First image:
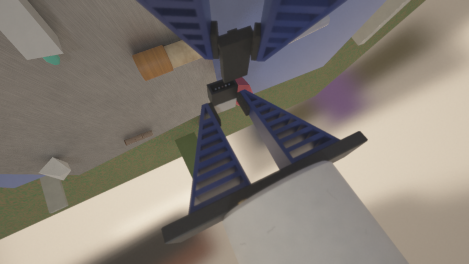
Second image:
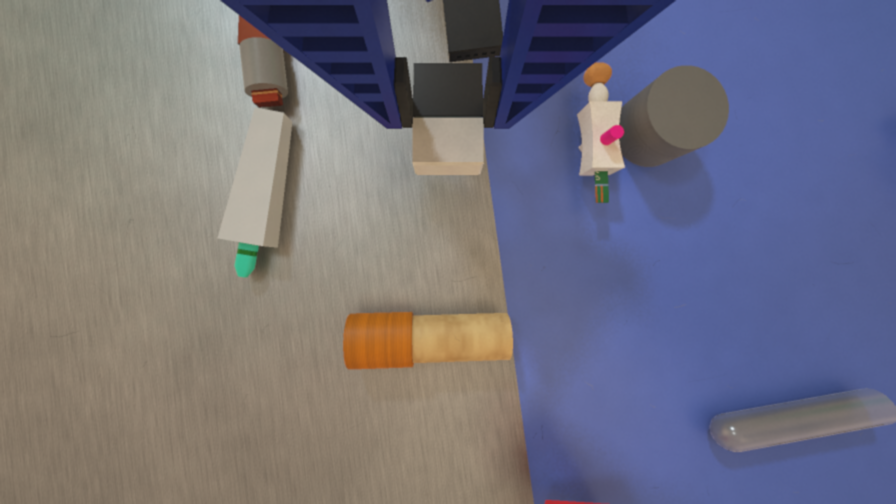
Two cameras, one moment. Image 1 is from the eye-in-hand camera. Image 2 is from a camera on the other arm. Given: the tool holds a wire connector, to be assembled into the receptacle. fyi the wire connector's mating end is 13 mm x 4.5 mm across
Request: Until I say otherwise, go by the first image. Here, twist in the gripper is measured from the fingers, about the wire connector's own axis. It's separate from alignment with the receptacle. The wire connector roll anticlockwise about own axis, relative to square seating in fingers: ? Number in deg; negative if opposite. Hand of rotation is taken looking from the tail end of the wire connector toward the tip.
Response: 24
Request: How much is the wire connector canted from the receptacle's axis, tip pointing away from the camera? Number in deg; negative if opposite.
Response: 9
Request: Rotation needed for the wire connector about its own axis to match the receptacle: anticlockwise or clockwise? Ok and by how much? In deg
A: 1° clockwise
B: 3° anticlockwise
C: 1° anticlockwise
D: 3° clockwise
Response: B
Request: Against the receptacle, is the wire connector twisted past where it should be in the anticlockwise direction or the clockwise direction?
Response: clockwise
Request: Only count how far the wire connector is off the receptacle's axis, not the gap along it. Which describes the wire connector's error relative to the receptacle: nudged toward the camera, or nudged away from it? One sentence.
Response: It's nudged away from the camera.
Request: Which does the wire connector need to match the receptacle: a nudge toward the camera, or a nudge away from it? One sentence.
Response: It needs a nudge toward the camera.
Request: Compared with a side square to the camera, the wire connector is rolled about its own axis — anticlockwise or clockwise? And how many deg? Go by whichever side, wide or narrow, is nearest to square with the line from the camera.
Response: anticlockwise, 24°
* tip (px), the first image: [234, 75]
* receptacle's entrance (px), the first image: [222, 85]
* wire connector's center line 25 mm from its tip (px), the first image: [235, 43]
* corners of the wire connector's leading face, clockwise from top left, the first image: [221, 76], [243, 68], [247, 75], [224, 83]
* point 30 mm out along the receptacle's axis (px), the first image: [223, 39]
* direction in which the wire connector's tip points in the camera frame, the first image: [-0.02, 0.23, 0.97]
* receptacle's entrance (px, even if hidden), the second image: [447, 72]
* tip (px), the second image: [476, 54]
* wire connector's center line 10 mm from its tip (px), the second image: [471, 13]
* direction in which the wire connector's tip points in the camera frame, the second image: [0.11, 0.99, -0.01]
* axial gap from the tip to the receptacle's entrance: 4.6 mm
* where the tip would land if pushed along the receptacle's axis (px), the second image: [476, 72]
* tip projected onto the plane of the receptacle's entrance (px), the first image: [233, 81]
